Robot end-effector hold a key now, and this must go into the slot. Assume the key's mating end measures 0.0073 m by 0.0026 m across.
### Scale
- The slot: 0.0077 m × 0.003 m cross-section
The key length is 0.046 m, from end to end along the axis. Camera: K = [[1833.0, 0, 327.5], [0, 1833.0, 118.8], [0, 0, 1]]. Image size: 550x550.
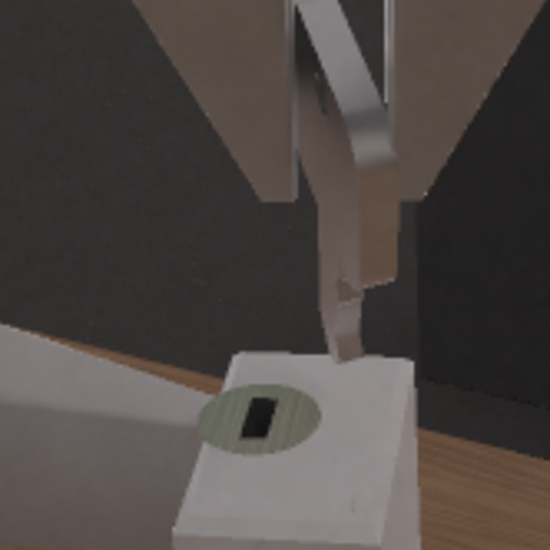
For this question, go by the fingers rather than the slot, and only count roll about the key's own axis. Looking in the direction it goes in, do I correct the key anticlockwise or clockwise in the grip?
clockwise
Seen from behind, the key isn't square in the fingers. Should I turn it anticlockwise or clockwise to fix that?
clockwise
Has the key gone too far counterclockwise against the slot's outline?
Yes
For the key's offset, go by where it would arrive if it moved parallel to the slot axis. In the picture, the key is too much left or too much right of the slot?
Too much right
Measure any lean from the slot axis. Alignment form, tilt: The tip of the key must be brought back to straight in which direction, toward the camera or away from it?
The tip must be brought back 24° toward the camera.
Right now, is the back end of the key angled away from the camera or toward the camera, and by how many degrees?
Toward the camera, 24 degrees
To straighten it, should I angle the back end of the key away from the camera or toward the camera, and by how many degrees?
Away from the camera, 24 degrees
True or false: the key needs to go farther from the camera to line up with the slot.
False
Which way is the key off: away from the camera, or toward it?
away
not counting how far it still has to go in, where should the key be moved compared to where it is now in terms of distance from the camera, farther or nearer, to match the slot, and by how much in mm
nearer, 2 mm
